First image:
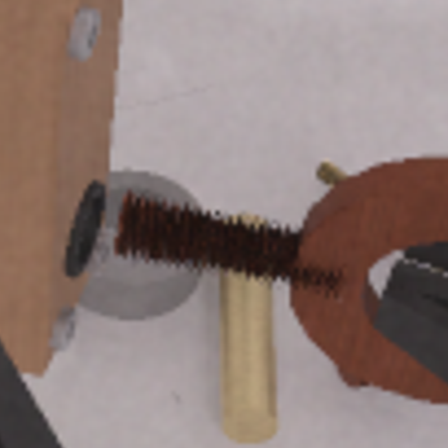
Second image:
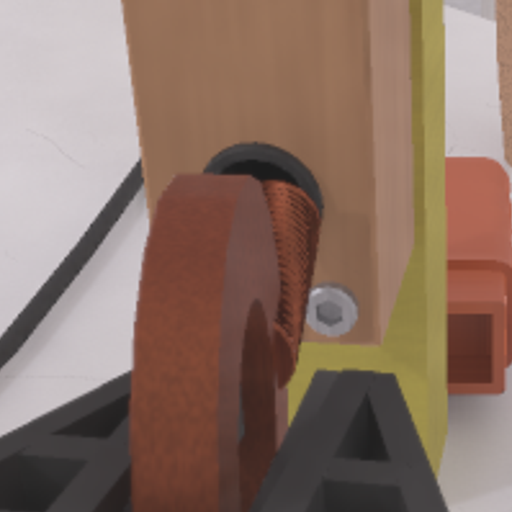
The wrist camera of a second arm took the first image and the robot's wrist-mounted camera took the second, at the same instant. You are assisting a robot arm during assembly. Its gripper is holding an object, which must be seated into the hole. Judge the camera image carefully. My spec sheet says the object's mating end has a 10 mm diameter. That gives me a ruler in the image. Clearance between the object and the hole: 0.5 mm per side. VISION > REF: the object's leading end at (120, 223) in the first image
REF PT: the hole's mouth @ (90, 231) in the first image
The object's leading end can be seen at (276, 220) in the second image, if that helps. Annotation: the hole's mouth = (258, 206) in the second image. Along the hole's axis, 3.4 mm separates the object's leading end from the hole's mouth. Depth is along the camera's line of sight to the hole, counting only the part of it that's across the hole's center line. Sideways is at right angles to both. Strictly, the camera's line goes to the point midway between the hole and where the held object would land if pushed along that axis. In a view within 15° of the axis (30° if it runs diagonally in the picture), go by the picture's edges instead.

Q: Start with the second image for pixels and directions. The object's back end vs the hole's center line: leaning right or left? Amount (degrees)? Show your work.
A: Tip at (276, 220)
50 mm back along its center line: (218, 465)
If it were straight, that would be at (147, 465)
The difference has a component of 61.1 px right
At about 12.46 px/mm, that's 61.1 / 12.46 = 4.9 mm
Its back end leans asin(4.9 / 50) = 6° that way, so its tip points left
So: Right, 6 deg
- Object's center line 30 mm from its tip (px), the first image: (333, 264)
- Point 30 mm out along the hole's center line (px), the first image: (298, 291)
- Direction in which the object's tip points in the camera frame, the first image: [-0.97, -0.19, 0.14]
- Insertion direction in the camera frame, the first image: [-0.94, -0.28, 0.21]
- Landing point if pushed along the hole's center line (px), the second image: (283, 207)
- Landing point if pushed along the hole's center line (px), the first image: (97, 217)
